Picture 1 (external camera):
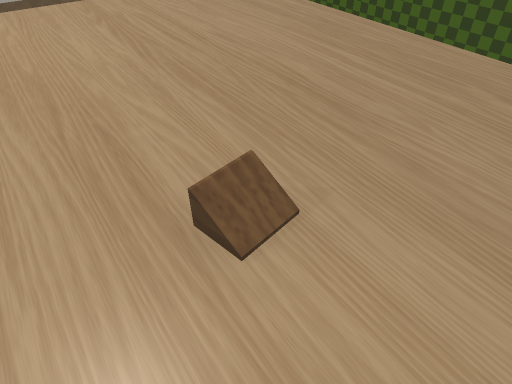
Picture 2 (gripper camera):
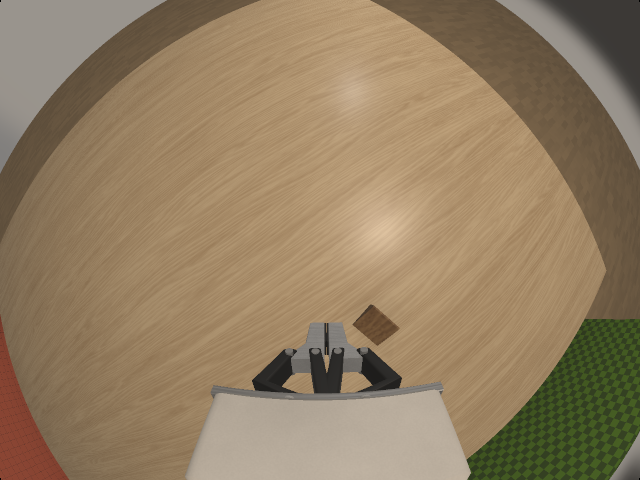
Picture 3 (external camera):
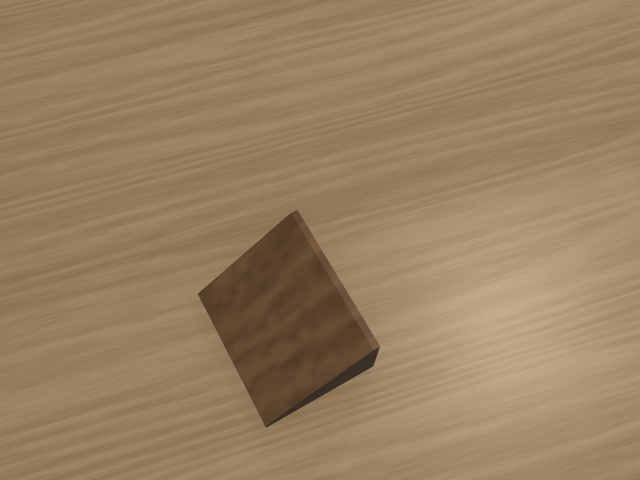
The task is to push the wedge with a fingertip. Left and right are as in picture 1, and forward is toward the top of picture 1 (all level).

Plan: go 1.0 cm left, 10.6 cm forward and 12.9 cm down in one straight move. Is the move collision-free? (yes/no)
yes
